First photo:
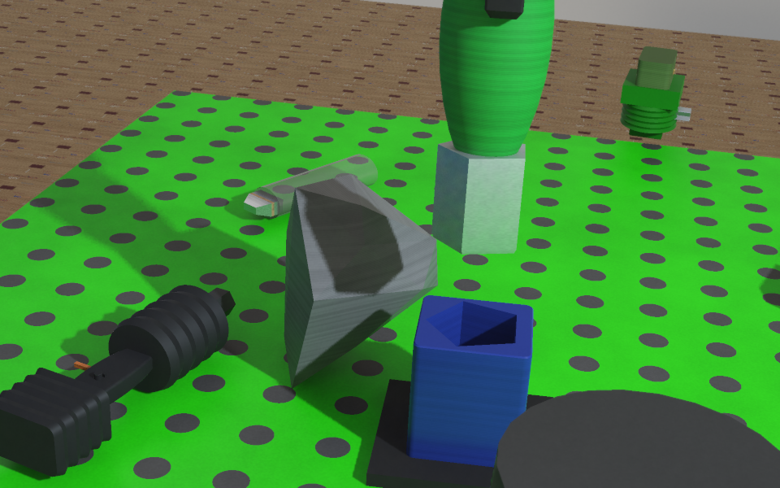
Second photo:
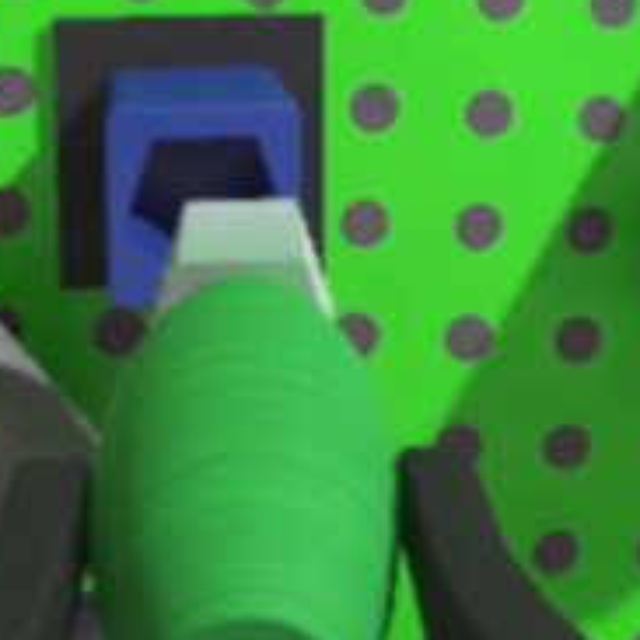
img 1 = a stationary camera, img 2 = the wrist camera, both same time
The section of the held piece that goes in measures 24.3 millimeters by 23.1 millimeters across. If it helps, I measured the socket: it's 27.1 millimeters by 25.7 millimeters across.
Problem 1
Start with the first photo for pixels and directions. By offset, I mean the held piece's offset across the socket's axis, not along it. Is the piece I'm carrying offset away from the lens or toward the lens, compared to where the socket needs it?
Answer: It's offset toward the lens.
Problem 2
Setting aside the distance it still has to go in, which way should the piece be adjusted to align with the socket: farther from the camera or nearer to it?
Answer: Farther
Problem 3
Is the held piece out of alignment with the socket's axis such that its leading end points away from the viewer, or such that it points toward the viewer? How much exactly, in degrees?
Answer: toward, 5.1°
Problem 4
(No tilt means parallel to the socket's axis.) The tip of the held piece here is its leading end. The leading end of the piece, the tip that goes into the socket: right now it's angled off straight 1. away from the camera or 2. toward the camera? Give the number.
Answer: 2
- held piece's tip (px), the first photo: [478, 241]
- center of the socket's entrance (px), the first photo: [475, 324]
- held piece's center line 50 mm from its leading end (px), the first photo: [493, 57]
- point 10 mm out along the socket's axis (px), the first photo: [478, 293]
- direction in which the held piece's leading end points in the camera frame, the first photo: [-0.06, 0.94, 0.34]
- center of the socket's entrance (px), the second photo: [205, 206]
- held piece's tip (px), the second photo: [241, 270]
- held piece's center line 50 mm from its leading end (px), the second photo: [244, 439]
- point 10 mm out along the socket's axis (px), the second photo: [209, 225]
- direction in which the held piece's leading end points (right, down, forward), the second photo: [-0.06, -0.13, 0.99]
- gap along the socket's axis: 27 mm
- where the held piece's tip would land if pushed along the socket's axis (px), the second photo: [225, 214]
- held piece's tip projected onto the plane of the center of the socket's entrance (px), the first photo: [470, 329]
